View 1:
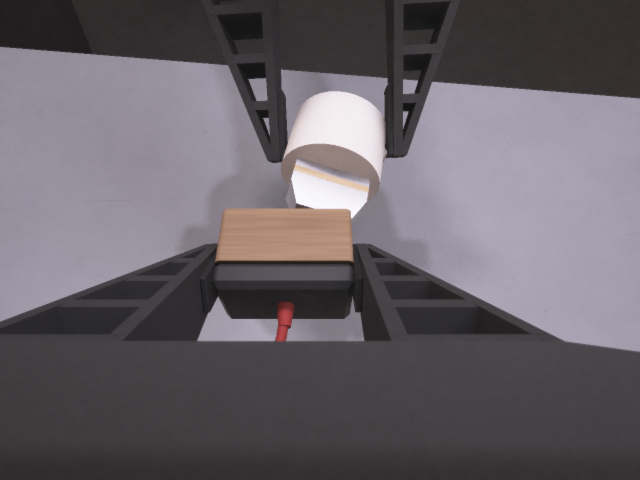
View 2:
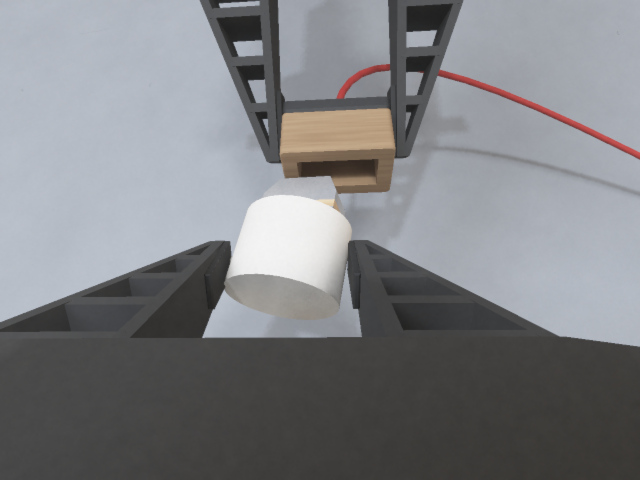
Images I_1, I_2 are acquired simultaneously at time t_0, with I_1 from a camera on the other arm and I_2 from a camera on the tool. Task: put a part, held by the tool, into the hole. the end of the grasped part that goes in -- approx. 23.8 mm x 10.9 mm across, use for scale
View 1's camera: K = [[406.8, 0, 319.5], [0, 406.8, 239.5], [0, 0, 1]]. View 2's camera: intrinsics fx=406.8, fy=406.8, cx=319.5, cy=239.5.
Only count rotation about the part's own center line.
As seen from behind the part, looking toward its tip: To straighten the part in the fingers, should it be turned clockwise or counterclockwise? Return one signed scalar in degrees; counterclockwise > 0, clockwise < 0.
-17
